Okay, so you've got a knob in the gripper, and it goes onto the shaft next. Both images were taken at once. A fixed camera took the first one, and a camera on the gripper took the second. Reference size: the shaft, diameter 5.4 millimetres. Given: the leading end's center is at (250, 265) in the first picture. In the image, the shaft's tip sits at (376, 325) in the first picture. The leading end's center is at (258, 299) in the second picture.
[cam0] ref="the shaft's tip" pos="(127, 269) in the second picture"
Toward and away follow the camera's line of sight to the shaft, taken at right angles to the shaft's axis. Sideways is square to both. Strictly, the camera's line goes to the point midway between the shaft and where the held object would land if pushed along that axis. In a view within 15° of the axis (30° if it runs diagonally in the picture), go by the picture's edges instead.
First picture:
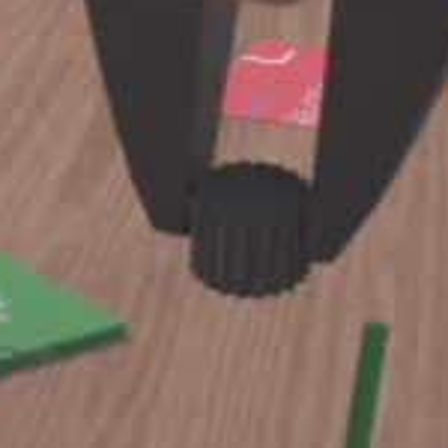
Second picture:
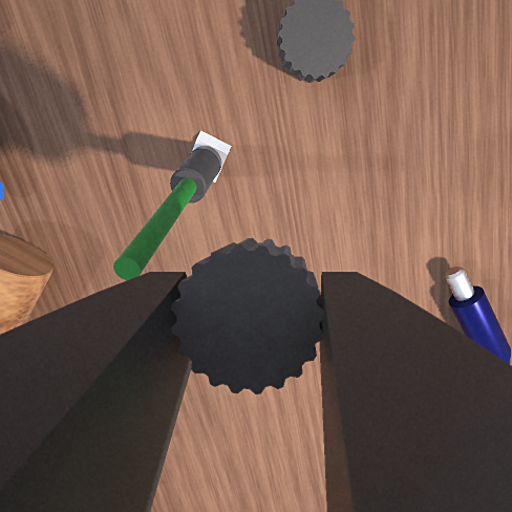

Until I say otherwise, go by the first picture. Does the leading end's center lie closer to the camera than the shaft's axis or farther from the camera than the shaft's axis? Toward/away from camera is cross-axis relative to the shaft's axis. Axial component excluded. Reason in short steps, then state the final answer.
The first picture: leading end at (250, 265), shaft at (376, 325)
The second picture: leading end at (258, 299), shaft at (127, 269)
Let g be the gap along the axis, d the offset away from the first picture's camera, and s the offset to the right in the first picture
s ≈ -26.5 mm
In the first picture it looks 8.2 mm out along the axis: 0.96 g + 0.28 d + 0.01 s = 8.2
In the second picture it looks 22.8 mm across the axis (right is positive): 0.77 d - 0.64 s = 22.8
Solving: g = 6.6 mm, d = 7.6 mm
=> Farther
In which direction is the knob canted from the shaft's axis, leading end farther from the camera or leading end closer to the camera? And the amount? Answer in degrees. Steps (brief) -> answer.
If it were straight, the knob would be seen about 75° from end-on
It's seen about 54° from end-on
Its back end leans 75 - 54 = 21° closer to the camera, so its leading end points farther from the camera
=> Farther, 21 degrees
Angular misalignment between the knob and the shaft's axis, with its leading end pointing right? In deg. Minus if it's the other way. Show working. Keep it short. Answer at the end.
Leading end at (250, 265)
10 mm back along its center line: (252, 224)
If it were straight, that would be at (257, 218)
The difference has a component of 4.0 px left
At about 5.15 px/mm, that's 4.0 / 5.15 = 0.8 mm
Its back end leans asin(0.8 / 10) = 5° that way, so its leading end points right
=> 5
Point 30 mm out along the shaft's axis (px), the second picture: (54, 368)
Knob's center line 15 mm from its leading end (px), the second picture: (250, 317)
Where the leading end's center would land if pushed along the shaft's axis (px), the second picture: (260, 282)
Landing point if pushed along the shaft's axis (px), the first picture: (245, 295)
